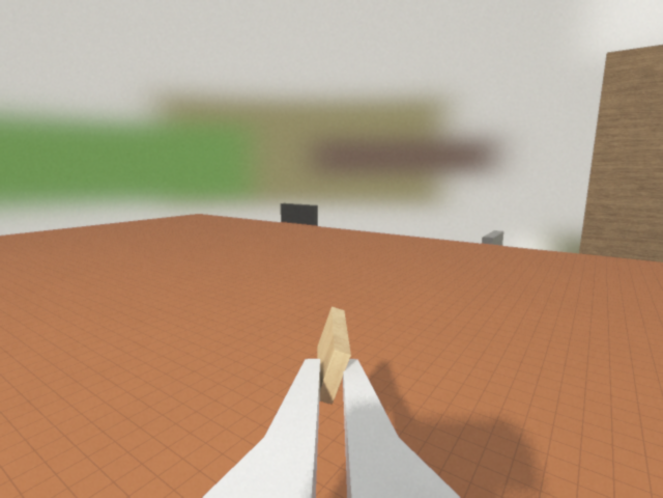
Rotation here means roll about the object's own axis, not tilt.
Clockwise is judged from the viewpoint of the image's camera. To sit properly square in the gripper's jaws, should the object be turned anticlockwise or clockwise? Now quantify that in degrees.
18.8 deg anticlockwise
